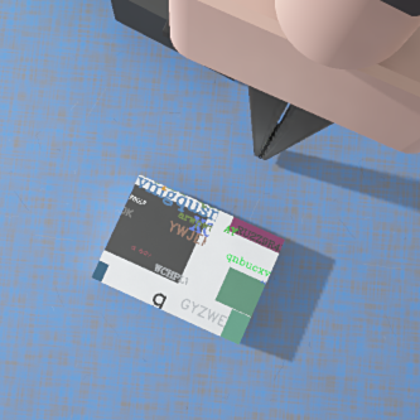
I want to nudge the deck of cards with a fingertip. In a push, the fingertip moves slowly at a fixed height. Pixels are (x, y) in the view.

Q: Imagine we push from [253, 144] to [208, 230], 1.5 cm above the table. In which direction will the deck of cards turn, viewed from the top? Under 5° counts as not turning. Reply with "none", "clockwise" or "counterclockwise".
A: none
